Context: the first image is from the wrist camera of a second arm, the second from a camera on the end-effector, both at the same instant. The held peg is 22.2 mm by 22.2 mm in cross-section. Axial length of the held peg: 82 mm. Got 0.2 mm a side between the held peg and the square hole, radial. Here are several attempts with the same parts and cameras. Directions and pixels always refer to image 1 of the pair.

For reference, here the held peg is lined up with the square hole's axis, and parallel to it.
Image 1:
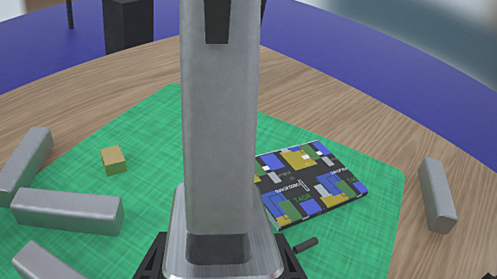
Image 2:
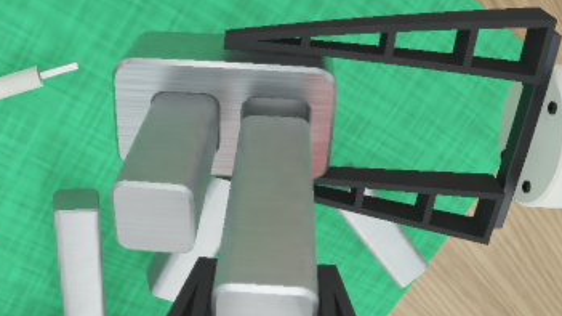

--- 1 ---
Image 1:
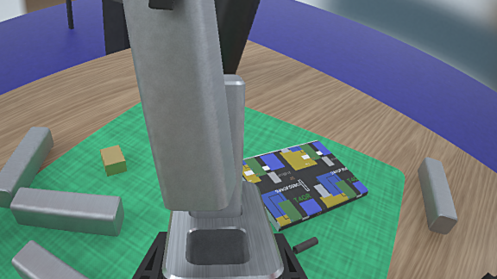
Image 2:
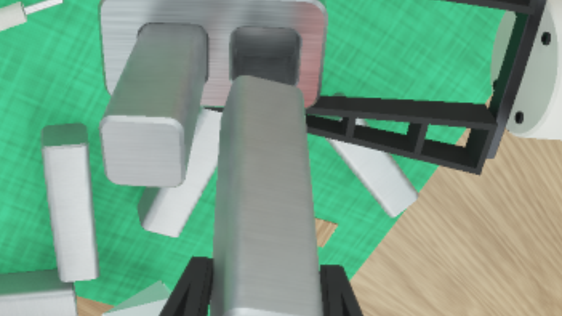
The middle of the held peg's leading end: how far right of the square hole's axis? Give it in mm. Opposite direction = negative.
-5.6
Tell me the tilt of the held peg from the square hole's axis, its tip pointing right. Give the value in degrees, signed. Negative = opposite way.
7
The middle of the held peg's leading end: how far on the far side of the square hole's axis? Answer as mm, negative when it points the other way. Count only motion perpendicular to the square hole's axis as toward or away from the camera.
0.4
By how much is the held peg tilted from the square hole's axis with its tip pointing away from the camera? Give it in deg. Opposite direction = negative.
2

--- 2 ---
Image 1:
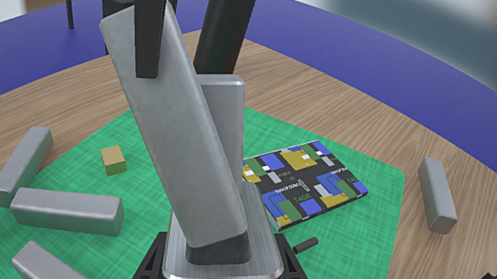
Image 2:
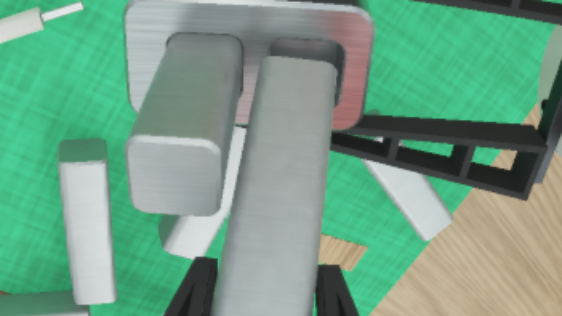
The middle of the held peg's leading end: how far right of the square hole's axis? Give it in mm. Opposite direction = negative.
0.1
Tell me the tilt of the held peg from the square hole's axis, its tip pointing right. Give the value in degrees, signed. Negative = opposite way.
19
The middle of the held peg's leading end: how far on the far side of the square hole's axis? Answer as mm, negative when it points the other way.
2.4
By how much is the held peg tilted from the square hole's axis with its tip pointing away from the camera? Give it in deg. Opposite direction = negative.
-4

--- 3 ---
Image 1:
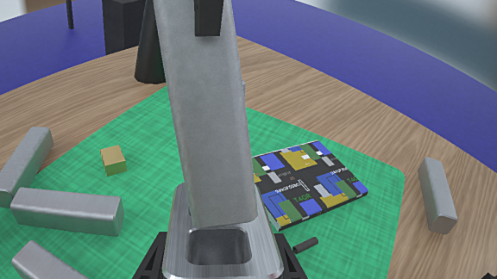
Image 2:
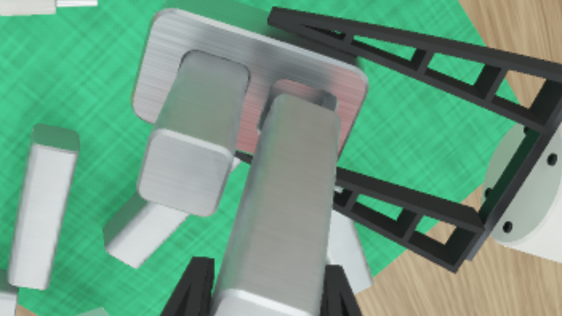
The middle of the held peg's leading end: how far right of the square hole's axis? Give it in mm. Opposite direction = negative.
2.4
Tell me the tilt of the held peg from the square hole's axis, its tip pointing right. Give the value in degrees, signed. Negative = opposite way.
8
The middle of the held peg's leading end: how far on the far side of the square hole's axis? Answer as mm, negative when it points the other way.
0.2
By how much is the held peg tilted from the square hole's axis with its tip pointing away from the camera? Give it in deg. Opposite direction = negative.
-4

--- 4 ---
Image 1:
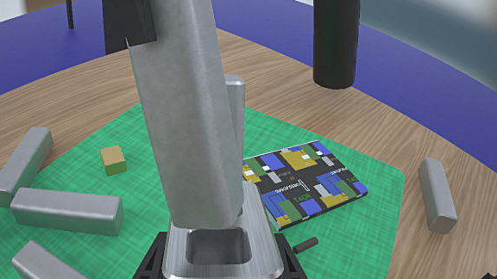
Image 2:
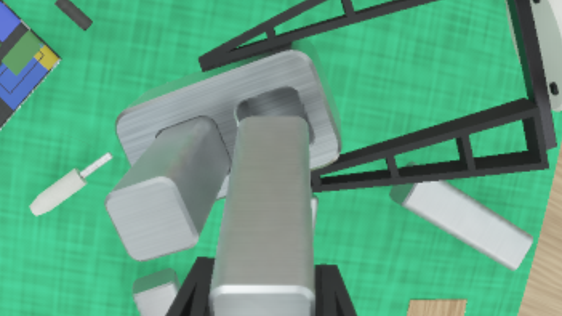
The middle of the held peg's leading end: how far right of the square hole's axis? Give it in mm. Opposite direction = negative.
-2.8
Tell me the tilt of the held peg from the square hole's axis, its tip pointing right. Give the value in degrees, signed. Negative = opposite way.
10
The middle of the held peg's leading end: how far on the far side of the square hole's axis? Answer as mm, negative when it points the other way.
-0.2
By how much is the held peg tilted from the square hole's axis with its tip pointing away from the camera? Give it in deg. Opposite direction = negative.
0
